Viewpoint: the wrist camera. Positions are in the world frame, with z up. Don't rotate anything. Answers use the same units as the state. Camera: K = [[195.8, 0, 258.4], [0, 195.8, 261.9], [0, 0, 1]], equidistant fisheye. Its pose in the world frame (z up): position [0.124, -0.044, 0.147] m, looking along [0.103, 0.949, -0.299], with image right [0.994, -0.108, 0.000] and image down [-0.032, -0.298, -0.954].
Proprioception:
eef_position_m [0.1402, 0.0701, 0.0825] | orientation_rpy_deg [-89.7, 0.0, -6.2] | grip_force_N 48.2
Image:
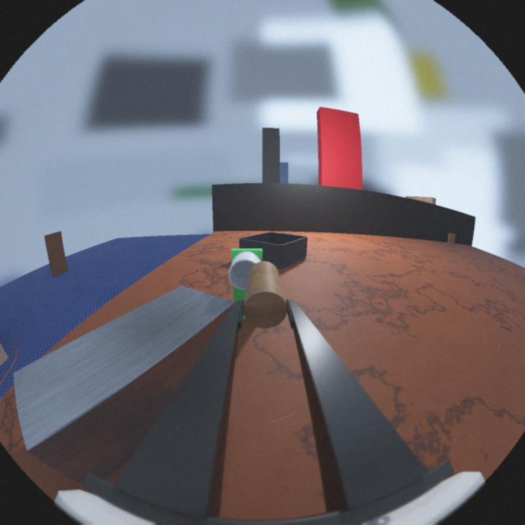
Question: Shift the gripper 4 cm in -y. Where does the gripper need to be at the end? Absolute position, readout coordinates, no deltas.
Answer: [0.1402, 0.0301, 0.0825]
